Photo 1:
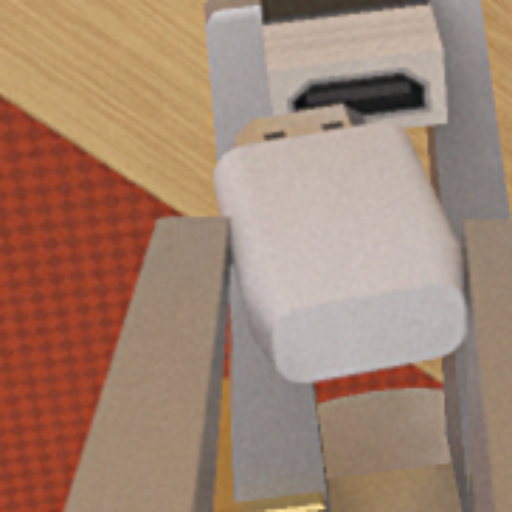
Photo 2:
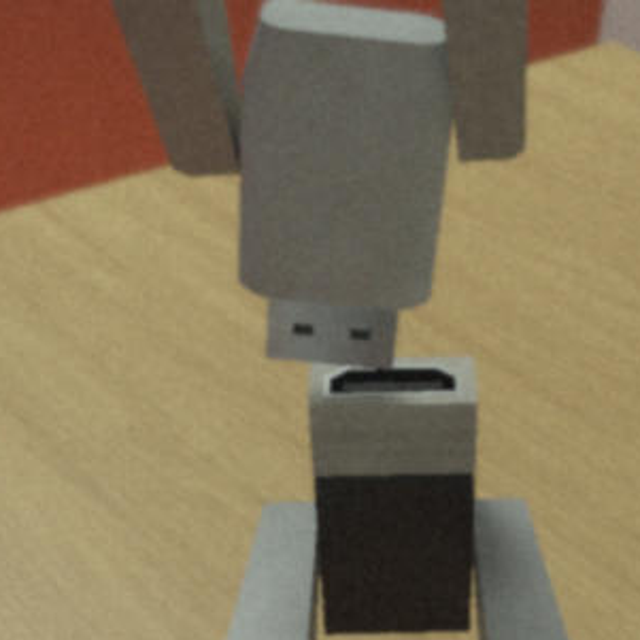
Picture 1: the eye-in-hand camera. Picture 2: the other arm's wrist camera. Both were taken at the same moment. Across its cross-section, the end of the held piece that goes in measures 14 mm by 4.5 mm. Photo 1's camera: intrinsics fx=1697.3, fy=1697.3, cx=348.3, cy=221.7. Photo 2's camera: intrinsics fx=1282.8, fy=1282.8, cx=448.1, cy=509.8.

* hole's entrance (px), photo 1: (358, 97)
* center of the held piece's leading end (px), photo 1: (298, 129)
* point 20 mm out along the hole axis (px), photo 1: (378, 202)
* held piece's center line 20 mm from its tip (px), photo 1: (334, 230)
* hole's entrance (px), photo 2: (392, 380)
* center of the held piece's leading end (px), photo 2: (330, 354)
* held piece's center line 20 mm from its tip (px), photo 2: (342, 187)
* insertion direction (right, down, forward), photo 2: [-0.01, 0.77, 0.64]
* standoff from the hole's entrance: 0.0039 m
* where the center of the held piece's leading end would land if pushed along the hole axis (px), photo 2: (331, 383)
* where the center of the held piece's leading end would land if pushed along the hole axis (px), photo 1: (296, 109)
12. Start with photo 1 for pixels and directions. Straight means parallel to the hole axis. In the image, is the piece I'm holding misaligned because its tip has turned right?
No
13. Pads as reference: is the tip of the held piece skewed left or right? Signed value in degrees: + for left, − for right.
12
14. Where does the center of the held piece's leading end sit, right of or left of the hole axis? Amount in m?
left, 0.0069 m
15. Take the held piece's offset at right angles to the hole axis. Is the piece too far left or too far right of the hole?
left
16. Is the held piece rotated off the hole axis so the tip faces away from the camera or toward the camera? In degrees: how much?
away, 1 degree
